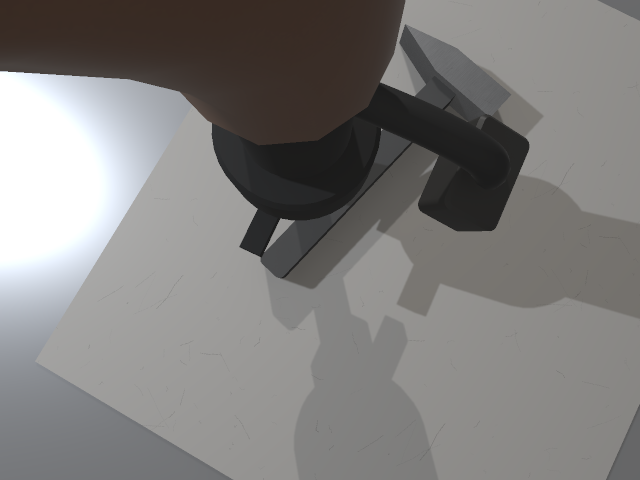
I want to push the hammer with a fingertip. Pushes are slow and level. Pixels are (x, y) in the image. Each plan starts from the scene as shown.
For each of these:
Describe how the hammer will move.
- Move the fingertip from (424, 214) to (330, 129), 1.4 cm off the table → It slides, and turns clockwise by about 35° (seen from above).
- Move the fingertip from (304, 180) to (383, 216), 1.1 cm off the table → It slides, and turns counterclockwise by about 25° (seen from above).
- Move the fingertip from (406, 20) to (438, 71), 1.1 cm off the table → It slides, and turns counterclockwise by about 15° (seen from above).
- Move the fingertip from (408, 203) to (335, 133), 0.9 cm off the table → It slides, and turns clockwise by about 35° (seen from above).
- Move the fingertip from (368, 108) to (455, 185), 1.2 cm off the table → It slides, and turns counterclockwise by about 55° (seen from above).
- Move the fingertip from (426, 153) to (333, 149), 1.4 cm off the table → It slides, and turns clockwise by about 25° (seen from above).
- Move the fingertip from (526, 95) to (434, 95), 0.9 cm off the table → It slides, and turns clockwise by about 30° (seen from above).
